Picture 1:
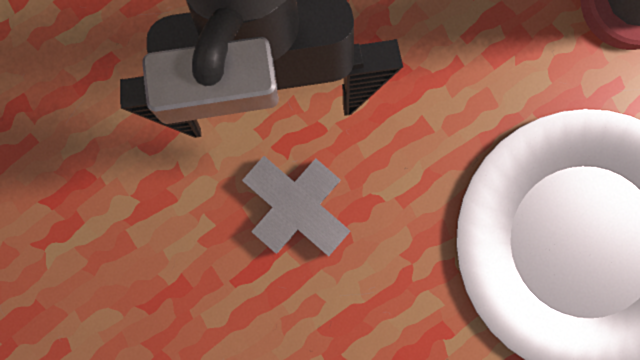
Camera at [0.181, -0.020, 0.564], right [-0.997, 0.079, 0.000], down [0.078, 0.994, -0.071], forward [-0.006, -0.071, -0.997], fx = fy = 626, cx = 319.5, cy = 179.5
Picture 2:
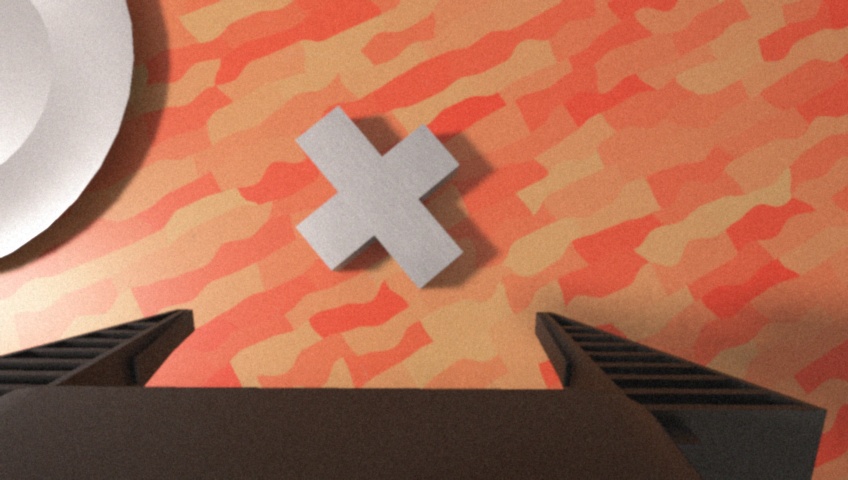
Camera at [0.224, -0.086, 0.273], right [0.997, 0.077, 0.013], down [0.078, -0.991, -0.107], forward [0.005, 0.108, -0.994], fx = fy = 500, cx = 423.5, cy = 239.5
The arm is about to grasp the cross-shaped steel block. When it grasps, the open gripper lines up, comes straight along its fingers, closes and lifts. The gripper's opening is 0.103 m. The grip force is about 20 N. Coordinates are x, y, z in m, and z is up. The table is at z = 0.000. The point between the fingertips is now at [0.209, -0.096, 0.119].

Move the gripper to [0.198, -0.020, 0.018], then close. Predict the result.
It slips out of the fingers as they lift.

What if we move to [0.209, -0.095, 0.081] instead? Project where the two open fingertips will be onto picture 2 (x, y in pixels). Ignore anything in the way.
[239, 312] and [511, 315]

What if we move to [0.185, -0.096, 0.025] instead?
[231, 306] and [441, 307]

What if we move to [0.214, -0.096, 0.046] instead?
[276, 312] and [506, 314]

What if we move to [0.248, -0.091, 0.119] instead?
[324, 312] and [662, 315]
